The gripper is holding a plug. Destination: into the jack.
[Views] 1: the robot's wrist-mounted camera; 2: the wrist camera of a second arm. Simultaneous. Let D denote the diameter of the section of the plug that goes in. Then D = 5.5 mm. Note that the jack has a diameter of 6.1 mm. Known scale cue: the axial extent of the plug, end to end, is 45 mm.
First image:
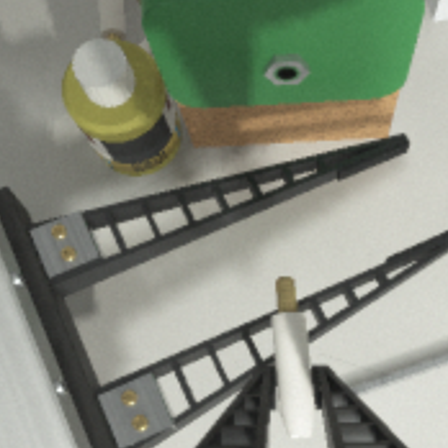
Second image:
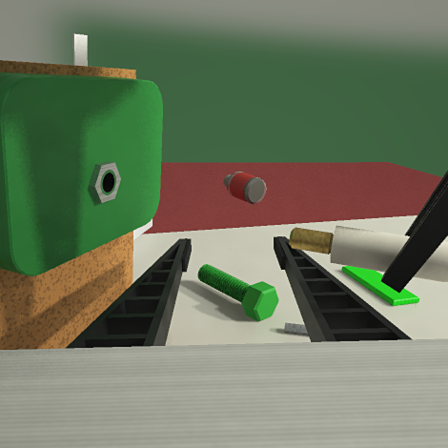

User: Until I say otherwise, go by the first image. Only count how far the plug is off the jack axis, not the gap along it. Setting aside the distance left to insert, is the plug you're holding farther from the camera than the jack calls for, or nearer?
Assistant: Farther

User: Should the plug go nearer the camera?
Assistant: Yes
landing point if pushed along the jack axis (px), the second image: (101, 199)

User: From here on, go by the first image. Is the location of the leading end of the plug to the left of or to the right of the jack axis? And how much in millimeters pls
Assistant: 3.5 mm left

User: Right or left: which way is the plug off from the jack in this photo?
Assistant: It's off to the left.
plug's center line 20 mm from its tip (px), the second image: (370, 250)
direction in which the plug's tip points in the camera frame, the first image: [-0.10, -0.98, 0.15]
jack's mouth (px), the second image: (108, 182)
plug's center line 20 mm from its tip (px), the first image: (291, 347)
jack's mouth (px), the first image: (286, 73)

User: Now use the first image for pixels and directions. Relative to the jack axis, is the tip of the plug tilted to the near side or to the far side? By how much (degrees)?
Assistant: 1° to the far side
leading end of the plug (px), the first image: (284, 277)

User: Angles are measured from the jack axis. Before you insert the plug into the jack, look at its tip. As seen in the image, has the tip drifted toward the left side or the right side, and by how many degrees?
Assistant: The left side, 3 degrees

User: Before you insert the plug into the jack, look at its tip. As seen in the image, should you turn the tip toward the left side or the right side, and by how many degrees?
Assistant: The right side, 3 degrees
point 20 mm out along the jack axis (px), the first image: (290, 140)
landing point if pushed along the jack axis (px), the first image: (275, 83)
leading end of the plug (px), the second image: (290, 237)
